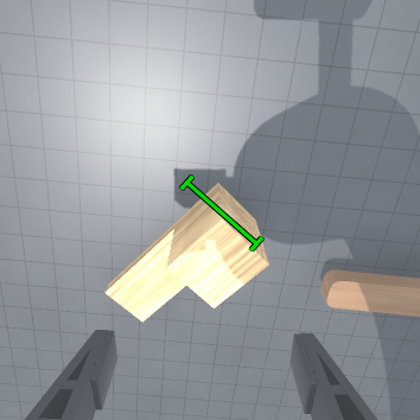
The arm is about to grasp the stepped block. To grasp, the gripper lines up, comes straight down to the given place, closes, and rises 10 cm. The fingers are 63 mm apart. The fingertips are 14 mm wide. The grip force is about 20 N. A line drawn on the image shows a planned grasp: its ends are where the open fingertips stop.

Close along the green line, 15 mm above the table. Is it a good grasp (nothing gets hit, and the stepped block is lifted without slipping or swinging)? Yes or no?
Yes
